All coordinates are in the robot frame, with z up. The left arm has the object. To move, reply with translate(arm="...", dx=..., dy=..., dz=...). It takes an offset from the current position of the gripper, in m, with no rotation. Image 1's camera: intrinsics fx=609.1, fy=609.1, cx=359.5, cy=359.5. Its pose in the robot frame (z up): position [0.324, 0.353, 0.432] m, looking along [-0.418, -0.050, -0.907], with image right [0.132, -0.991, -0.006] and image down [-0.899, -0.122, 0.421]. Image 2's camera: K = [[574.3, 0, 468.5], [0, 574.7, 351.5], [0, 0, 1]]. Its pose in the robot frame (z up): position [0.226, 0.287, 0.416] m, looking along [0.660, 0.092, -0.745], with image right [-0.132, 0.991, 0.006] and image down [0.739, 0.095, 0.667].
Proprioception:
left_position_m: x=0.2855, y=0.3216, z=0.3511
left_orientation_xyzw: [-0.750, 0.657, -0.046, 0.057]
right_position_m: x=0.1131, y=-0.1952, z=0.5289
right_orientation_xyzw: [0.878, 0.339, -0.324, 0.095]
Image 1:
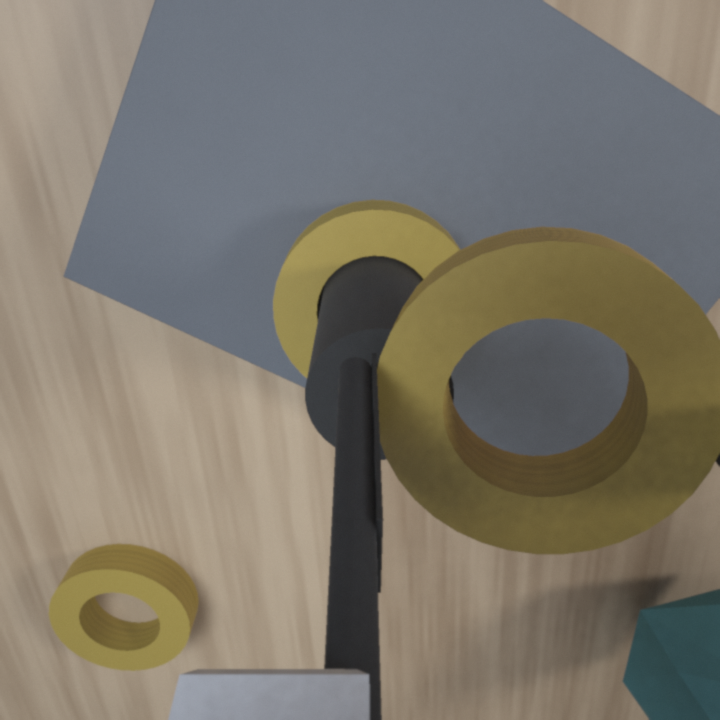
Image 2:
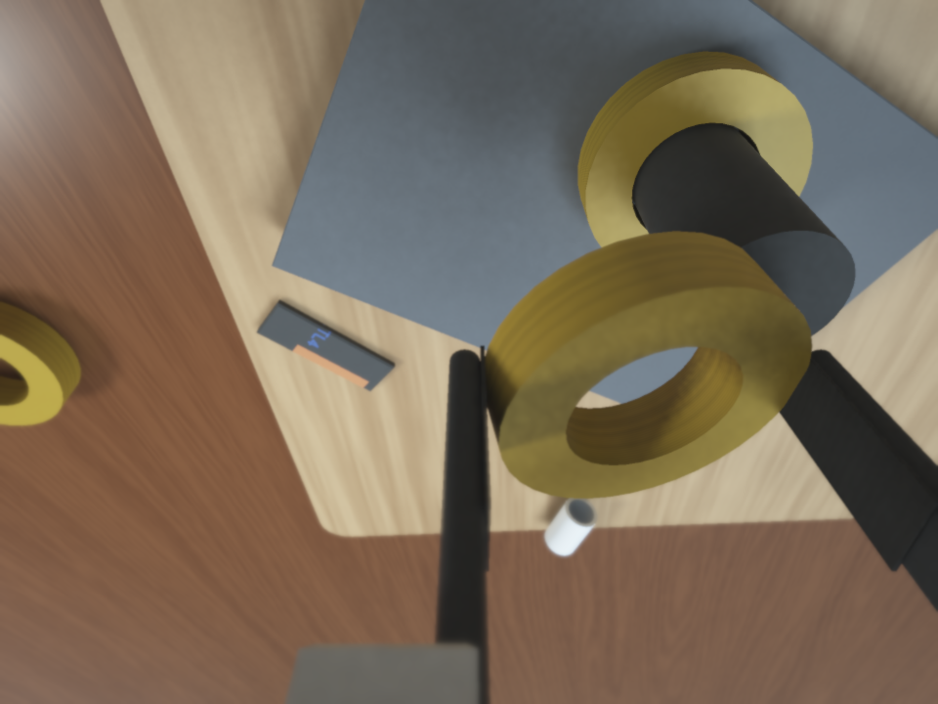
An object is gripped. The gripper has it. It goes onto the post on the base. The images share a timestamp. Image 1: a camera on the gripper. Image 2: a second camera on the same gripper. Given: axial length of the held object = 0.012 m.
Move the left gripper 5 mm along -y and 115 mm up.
translate(arm="left", dx=0.0000, dy=-0.0050, dz=0.1150)

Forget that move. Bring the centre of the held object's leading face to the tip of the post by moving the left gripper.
translate(arm="left", dx=-0.0097, dy=0.0231, dz=-0.0059)
